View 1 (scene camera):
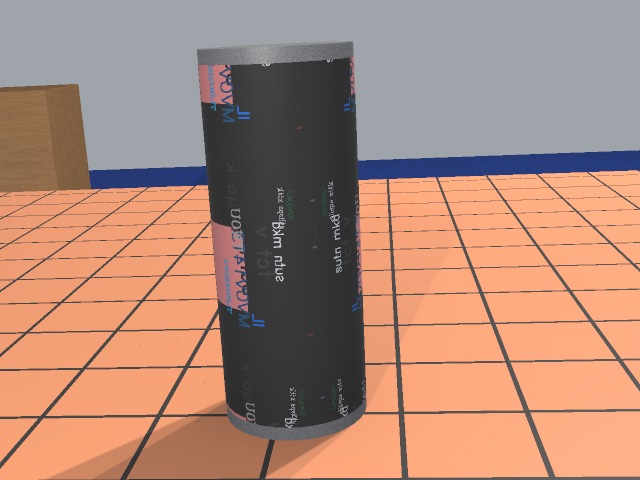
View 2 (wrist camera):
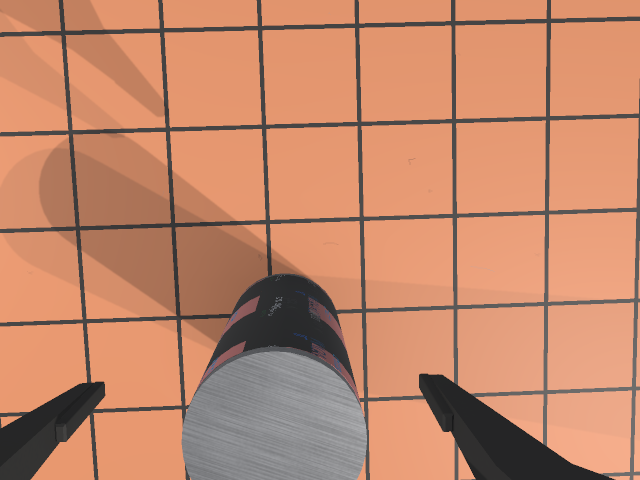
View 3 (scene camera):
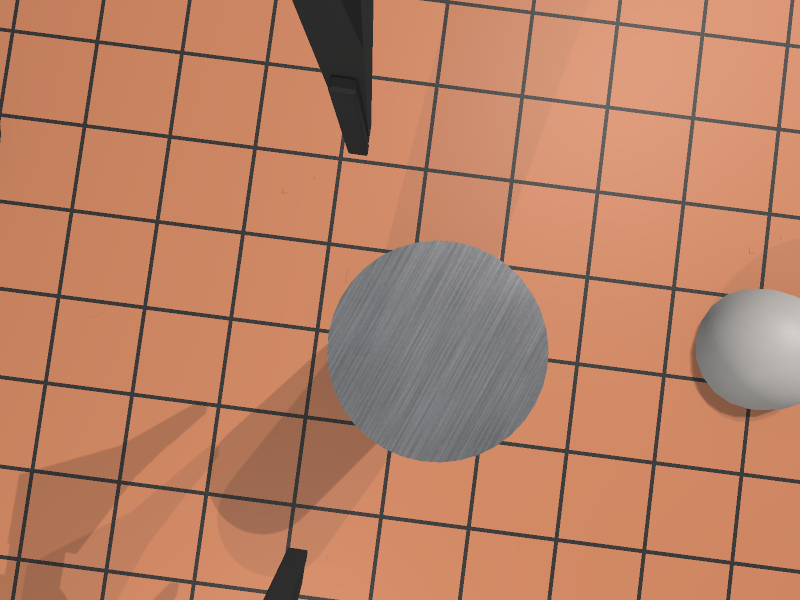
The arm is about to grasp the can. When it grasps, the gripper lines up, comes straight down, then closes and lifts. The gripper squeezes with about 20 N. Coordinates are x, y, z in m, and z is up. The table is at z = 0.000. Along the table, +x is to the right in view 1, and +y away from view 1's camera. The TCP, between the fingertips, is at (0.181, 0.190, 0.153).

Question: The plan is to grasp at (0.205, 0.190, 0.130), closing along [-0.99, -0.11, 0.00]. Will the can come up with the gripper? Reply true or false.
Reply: true
